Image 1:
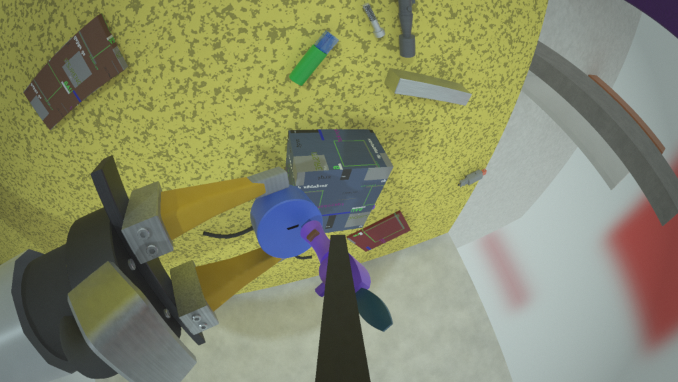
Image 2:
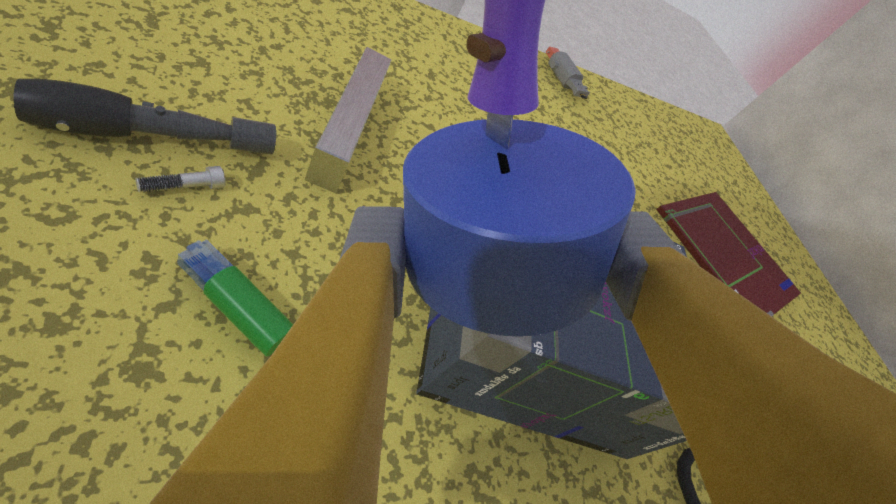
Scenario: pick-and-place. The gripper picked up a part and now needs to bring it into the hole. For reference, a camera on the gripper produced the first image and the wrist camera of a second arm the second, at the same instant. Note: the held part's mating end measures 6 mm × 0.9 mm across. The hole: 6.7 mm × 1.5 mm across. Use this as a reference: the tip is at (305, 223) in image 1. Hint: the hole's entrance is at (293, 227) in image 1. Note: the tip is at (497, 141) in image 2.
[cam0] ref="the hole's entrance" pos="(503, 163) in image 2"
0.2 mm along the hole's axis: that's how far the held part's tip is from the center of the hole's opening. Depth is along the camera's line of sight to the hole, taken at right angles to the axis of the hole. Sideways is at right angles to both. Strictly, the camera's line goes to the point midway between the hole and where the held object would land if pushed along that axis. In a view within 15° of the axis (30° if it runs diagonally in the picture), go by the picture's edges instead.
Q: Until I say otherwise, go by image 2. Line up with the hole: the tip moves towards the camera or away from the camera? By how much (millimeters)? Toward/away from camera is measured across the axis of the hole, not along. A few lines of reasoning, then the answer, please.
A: Image 2: tip at (497, 141), hole at (503, 163)
Image 1: tip at (305, 223), hole at (293, 227)
Let g be the gap along the axis, d the offset away from image 2's camera, and s the offset to the right in image 2
s ≈ -1.3 mm
In image 2 it looks 3.4 mm out along the axis: 0.87 g + 0.49 d + 0.01 s = 3.4
In image 1 it looks 6.6 mm across the axis (right is positive): 0.89 d - 0.45 s = 6.6
Solving: g = 0.1 mm, d = 6.8 mm
=> 6.8 mm towards
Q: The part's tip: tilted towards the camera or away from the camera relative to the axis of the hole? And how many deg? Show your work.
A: Tip at (497, 141)
20 mm back along its center line: (513, 10)
If it were straight, that would be at (513, 10)
The difference has a component of 0.0 px towards the camera
At about 1.79 px/mm, that's 0.0 / 1.79 = 0.0 mm
Its tail end leans asin(0.0 / 20) = 0° that way
=> 0 degrees
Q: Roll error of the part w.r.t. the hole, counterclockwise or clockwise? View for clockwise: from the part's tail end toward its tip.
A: Counterclockwise
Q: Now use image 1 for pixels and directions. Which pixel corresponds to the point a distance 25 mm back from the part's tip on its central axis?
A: (327, 252)
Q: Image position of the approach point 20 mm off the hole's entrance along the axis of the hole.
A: (308, 250)
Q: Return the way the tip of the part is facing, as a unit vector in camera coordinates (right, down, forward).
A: [-0.48, -0.40, 0.78]
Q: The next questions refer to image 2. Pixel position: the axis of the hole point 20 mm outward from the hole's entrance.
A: (521, 25)
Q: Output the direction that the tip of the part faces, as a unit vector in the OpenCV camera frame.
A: [-0.04, 0.76, 0.65]
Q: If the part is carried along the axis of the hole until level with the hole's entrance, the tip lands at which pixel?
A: (497, 142)
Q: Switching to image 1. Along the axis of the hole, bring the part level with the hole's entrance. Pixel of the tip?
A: (305, 222)
